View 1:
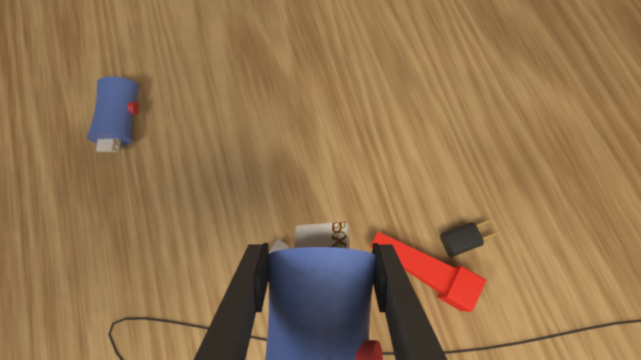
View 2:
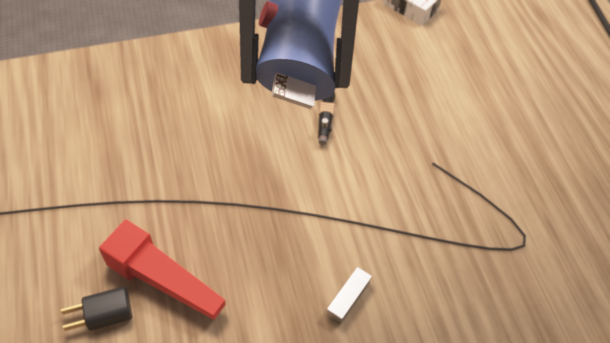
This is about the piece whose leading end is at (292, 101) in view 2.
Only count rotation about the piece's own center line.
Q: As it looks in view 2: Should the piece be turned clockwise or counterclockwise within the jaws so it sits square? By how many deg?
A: Counterclockwise, 23°
